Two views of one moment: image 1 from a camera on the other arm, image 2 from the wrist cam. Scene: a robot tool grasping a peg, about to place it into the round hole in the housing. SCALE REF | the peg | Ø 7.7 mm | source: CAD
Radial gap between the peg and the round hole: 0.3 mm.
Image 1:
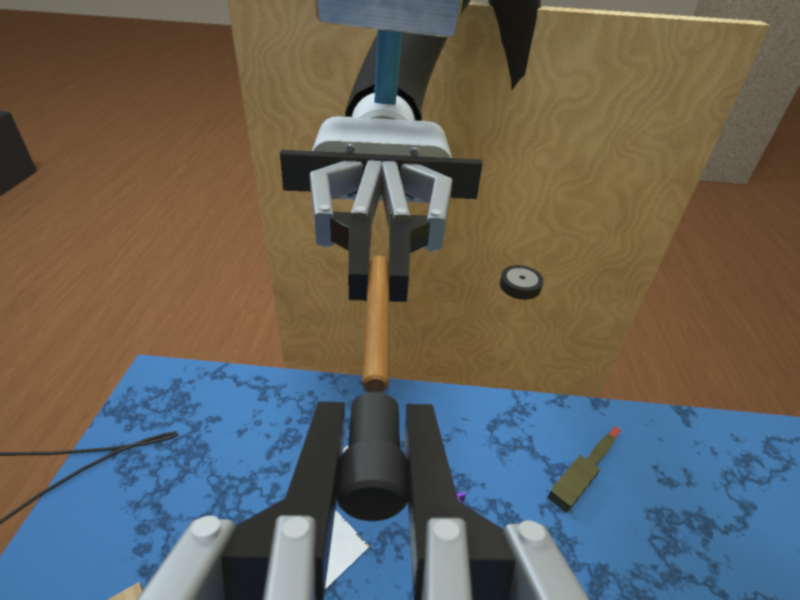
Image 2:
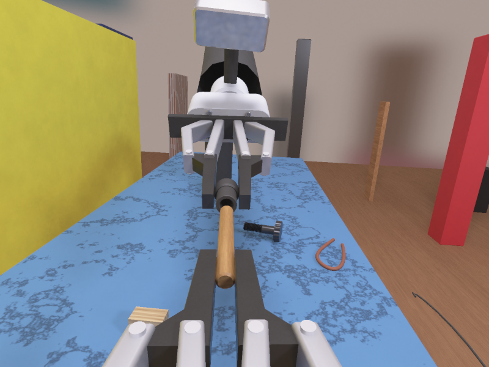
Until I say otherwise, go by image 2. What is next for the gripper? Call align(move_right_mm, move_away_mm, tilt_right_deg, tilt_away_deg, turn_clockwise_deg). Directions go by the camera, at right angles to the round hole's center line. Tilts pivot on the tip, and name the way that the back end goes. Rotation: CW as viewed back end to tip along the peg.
align(-0.2, -0.1, 0, 0, 0)
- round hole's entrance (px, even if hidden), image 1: [375, 407]
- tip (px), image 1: [375, 386]
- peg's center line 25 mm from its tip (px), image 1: [377, 329]
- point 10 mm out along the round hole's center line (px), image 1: [376, 381]
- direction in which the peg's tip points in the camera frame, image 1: [0.02, 0.60, -0.80]
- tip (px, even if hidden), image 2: [226, 211]
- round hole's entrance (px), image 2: [226, 205]
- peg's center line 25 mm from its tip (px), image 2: [226, 231]
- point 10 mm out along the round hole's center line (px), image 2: [226, 212]
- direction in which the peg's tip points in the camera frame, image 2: [-0.05, -0.33, 0.94]
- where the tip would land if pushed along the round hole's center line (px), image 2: [226, 205]
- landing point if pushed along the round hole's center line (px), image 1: [374, 408]

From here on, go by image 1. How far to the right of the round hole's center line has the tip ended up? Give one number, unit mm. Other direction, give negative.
-0.2

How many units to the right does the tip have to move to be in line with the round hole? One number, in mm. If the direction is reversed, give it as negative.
0.2
